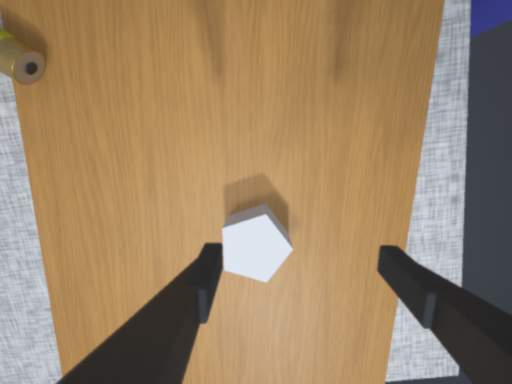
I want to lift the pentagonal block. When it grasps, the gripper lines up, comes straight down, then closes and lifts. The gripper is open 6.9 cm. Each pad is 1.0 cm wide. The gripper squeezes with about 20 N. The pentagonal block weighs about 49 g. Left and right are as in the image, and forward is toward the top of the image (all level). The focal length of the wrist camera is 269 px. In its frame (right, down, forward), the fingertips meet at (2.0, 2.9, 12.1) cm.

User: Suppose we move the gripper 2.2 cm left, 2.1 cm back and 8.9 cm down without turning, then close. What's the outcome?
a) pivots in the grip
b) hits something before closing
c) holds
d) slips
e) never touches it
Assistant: c

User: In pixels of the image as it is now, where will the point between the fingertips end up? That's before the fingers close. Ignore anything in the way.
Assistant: (256, 230)

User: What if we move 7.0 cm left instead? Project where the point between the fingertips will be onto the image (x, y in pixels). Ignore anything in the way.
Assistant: (145, 256)

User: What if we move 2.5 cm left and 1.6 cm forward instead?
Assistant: (244, 222)
